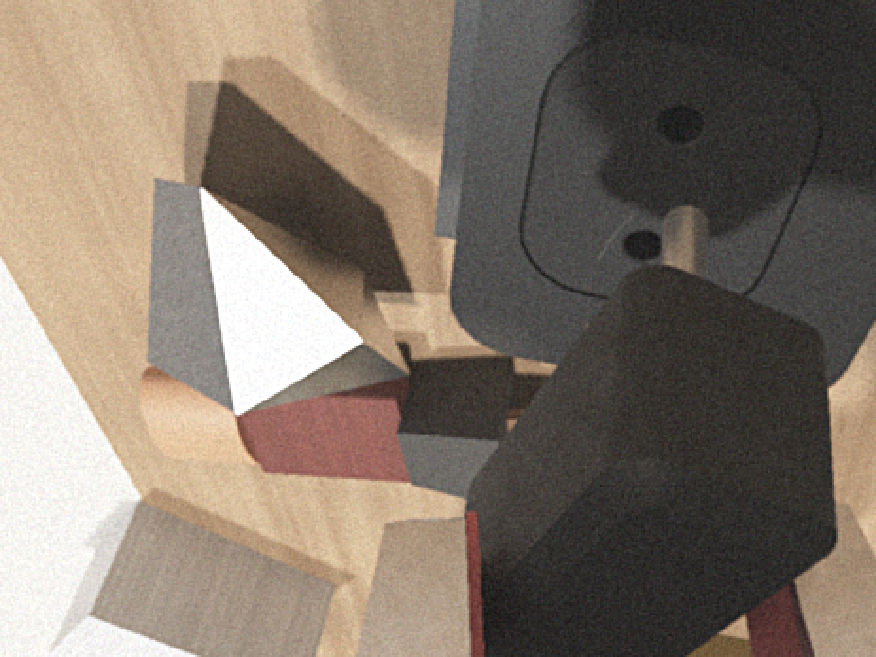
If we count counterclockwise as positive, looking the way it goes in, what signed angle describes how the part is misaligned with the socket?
-16°
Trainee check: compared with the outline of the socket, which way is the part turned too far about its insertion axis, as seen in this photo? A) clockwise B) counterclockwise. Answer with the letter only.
A
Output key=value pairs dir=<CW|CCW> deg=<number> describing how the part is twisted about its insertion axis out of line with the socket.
dir=CW deg=16
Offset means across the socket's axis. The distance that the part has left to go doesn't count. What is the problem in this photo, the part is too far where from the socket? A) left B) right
A
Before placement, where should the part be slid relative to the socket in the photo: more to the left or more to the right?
It should be slid more to the right.
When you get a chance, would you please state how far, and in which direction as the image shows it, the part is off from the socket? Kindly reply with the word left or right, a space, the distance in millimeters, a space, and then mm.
left 1 mm
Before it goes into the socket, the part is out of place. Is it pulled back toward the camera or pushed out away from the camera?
Pulled back
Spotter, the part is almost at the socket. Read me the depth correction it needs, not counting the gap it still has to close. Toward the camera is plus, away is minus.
-4 mm
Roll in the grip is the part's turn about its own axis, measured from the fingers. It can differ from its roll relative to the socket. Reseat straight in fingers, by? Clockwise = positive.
-21°
